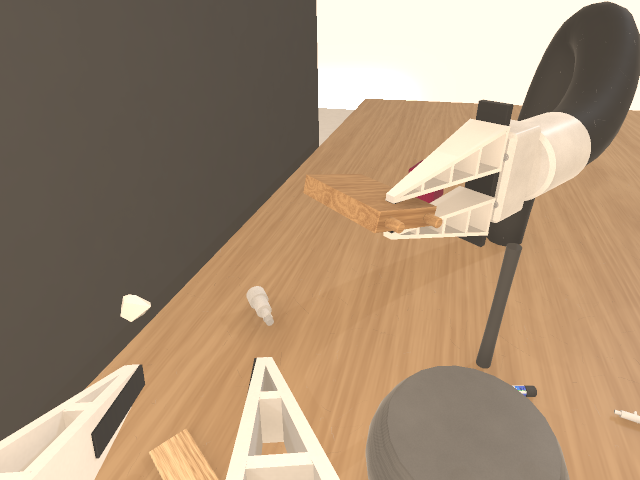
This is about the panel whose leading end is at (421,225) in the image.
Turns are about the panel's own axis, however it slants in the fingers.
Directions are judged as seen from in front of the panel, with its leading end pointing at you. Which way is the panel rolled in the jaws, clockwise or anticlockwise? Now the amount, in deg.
Clockwise, 13.2 degrees

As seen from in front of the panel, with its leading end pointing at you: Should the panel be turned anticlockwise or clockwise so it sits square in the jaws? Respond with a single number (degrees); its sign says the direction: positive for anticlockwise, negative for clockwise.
+13.2
